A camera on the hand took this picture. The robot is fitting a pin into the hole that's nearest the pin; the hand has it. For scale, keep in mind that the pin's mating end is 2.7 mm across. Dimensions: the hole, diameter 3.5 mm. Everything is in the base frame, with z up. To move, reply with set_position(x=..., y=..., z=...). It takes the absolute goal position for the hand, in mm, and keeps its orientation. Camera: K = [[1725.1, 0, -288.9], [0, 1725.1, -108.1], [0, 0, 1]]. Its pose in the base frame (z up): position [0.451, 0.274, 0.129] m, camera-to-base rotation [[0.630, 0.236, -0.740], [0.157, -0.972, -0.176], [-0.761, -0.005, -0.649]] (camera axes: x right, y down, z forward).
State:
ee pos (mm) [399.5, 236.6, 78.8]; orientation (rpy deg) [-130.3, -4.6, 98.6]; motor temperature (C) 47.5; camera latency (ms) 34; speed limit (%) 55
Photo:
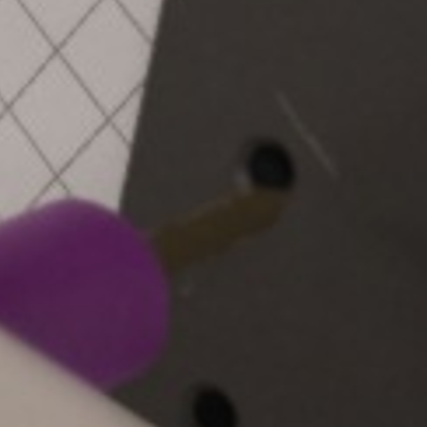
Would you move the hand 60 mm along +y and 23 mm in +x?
set_position(x=422.5, y=296.6, z=78.8)
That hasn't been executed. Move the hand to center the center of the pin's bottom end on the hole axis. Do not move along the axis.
set_position(x=396.2, y=236.7, z=78.8)
